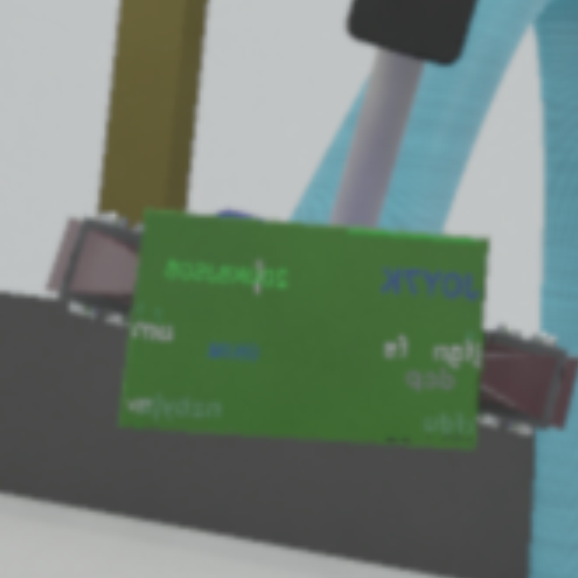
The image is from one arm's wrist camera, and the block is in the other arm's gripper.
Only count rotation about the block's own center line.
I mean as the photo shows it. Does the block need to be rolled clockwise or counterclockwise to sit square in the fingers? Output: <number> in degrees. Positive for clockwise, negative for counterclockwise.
11
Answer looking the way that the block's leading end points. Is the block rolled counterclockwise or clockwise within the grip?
clockwise
